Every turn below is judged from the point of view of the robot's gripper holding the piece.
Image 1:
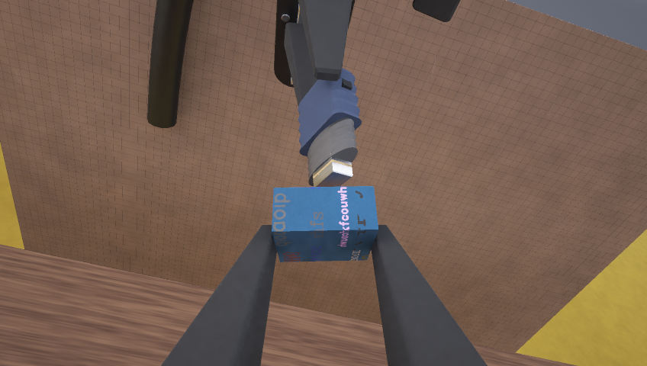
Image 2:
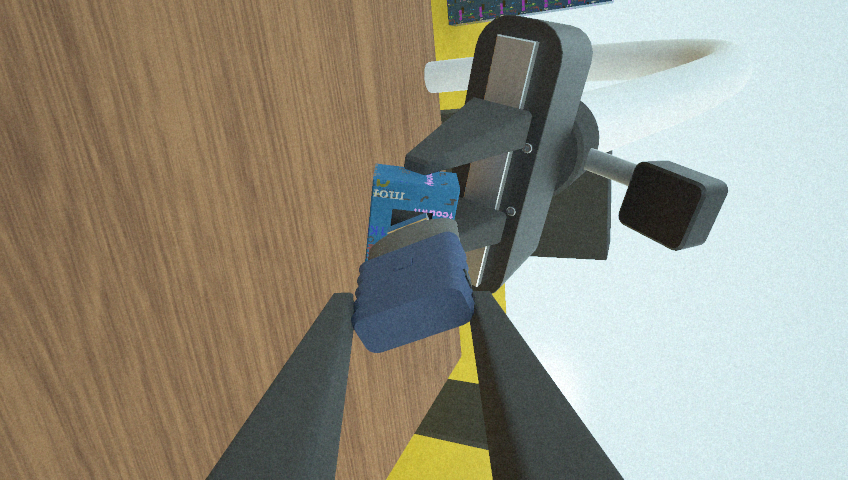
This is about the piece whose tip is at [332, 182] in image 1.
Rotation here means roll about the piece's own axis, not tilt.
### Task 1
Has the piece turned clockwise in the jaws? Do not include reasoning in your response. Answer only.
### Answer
no
